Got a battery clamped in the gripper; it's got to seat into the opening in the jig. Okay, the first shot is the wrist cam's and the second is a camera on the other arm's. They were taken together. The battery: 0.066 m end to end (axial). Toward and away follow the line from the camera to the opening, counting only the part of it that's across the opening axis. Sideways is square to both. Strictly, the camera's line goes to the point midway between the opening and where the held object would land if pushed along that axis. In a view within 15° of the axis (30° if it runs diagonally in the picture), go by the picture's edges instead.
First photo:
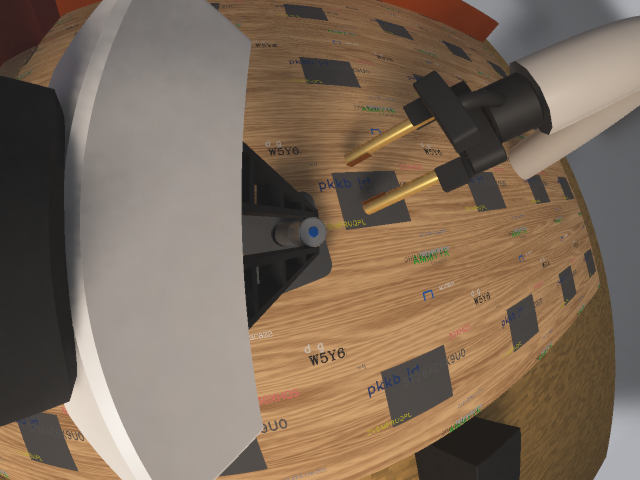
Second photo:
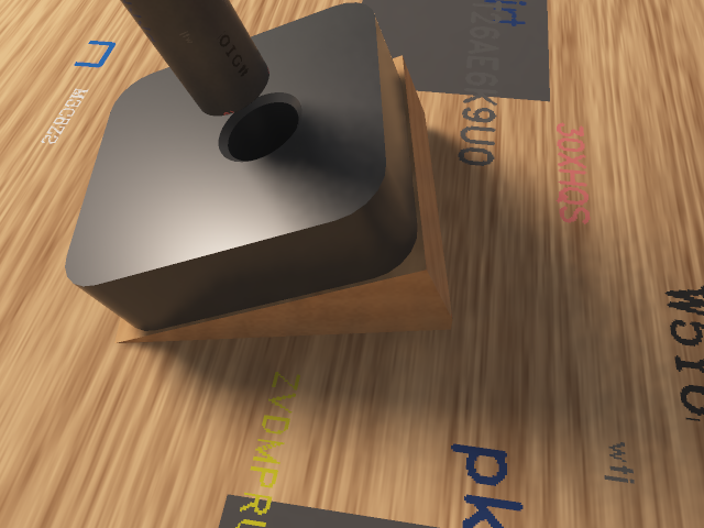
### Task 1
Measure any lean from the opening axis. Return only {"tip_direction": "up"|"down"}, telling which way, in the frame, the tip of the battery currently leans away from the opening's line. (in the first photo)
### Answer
{"tip_direction": "down"}

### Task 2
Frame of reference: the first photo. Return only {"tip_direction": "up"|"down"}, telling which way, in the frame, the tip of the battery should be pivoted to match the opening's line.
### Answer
{"tip_direction": "up"}

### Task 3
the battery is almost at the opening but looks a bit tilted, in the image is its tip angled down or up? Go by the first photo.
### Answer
its tip is angled down.

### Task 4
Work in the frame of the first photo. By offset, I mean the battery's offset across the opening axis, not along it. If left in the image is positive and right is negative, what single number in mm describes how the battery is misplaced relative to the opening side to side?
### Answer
+1.3 mm

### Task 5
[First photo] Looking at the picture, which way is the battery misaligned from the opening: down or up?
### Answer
Down

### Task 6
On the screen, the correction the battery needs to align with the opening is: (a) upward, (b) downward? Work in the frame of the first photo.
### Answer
(a) upward
